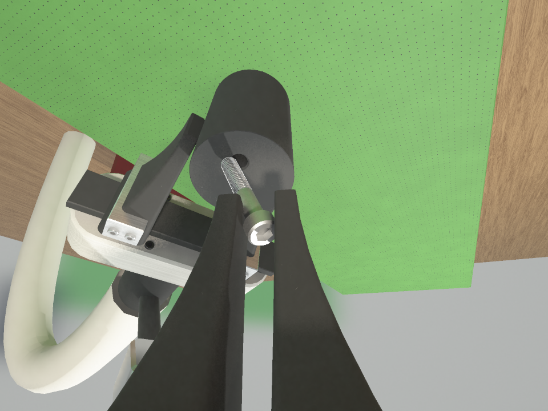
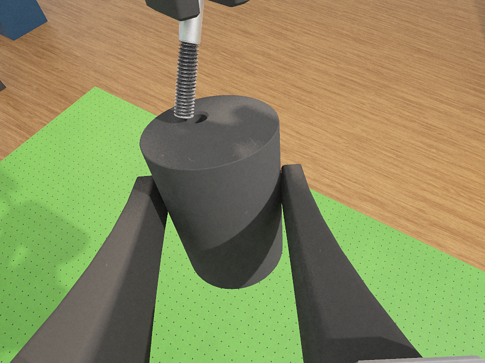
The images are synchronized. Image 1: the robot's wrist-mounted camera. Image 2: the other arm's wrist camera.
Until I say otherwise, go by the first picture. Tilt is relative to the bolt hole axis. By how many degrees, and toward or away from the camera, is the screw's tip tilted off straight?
8 degrees, away from the camera.

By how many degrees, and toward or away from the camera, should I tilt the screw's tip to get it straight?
8 degrees, toward the camera.

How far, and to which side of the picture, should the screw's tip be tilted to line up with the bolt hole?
20° to the right

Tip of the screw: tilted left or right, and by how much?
Left by 20°
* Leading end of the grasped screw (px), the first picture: (228, 163)
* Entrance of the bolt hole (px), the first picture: (239, 162)
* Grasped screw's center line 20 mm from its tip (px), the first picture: (244, 194)
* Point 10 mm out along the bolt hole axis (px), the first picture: (236, 178)
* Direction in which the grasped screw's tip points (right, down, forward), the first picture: [-0.36, -0.60, 0.72]
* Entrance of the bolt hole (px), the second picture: (196, 117)
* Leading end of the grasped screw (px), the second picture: (183, 116)
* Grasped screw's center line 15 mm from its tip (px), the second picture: (187, 62)
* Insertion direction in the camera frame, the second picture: [0.11, 0.74, 0.66]
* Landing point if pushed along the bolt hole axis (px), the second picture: (185, 120)
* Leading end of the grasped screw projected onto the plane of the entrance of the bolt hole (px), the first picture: (229, 160)

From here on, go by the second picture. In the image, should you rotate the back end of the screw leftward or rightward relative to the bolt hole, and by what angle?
Leftward, 20°

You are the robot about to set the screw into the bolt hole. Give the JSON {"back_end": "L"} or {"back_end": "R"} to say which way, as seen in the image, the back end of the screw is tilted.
{"back_end": "R"}
